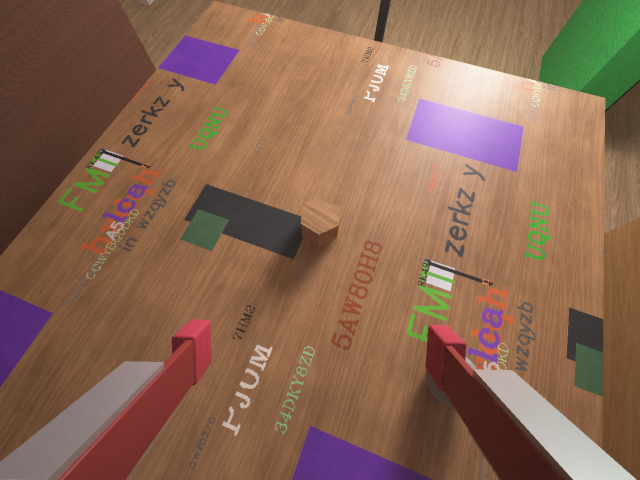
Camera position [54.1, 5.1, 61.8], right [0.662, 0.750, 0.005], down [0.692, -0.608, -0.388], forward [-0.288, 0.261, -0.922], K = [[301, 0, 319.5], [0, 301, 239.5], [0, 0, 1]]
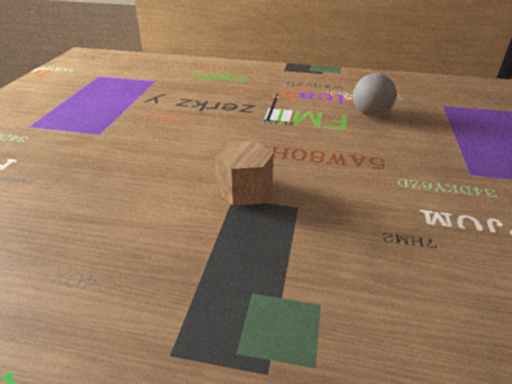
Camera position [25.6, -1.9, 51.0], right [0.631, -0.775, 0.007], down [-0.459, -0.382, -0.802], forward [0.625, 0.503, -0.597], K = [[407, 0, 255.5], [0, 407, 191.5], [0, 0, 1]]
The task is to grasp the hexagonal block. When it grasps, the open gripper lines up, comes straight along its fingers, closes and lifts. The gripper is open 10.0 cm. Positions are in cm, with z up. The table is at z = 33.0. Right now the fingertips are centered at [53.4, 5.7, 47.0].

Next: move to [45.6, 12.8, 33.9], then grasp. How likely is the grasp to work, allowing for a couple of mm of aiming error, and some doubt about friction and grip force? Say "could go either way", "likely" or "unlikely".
could go either way

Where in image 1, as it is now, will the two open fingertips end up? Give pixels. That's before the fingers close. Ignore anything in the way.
[270, 240] and [370, 242]
